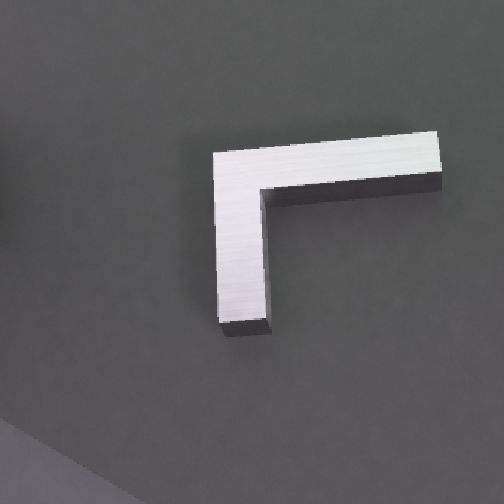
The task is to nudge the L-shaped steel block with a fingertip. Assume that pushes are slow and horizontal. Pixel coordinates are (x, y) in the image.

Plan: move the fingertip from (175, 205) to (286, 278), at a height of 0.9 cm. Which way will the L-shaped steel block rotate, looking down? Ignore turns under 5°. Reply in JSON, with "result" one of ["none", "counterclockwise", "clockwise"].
{"result": "counterclockwise"}
